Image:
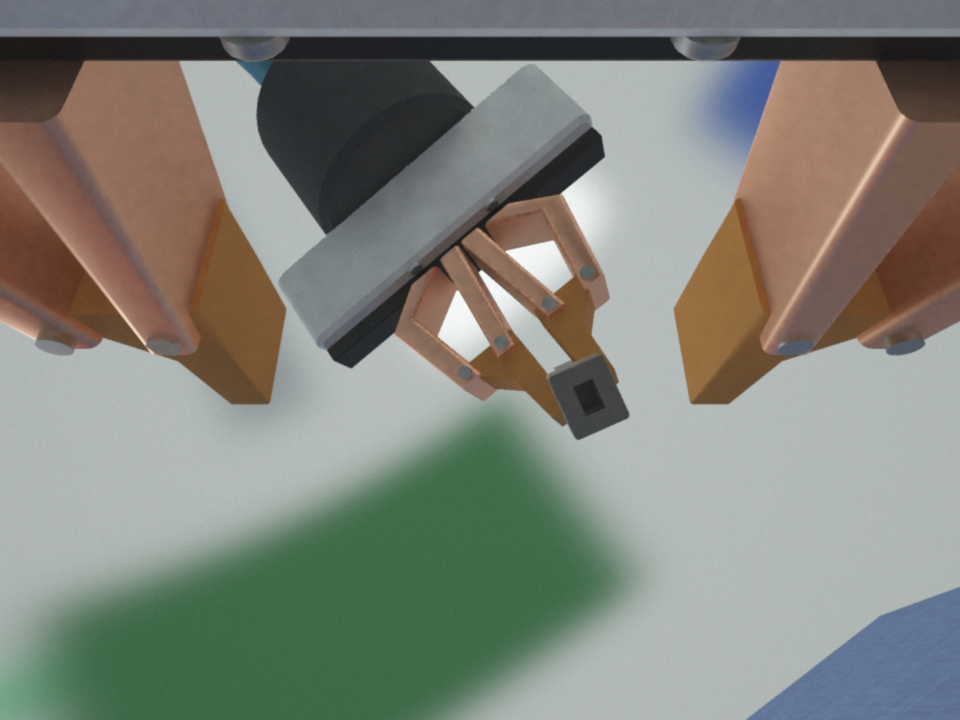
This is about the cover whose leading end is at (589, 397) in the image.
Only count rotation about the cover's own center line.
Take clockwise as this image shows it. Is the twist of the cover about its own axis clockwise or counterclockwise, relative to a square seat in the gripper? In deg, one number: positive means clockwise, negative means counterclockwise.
+15
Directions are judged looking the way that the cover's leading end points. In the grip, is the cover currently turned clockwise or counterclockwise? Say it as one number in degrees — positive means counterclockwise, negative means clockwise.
+15
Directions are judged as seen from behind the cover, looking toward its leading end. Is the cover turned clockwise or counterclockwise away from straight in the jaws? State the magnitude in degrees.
15° counterclockwise
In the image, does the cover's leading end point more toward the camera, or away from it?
toward
